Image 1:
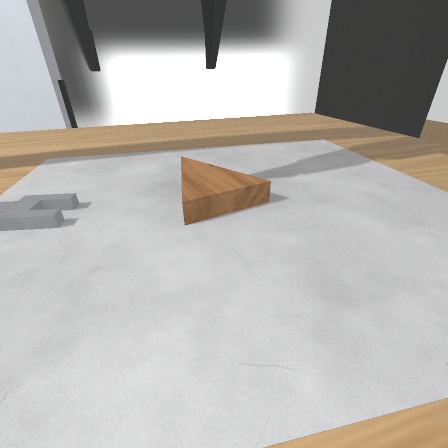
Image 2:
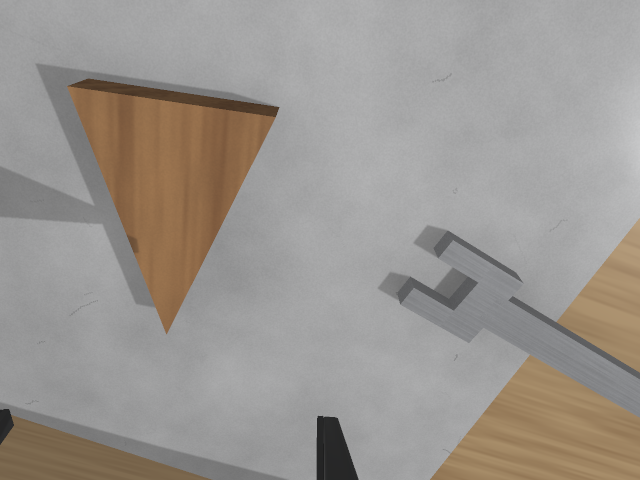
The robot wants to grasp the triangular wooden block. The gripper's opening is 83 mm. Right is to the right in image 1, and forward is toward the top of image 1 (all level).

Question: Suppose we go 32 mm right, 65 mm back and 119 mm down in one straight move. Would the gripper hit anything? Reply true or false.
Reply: true
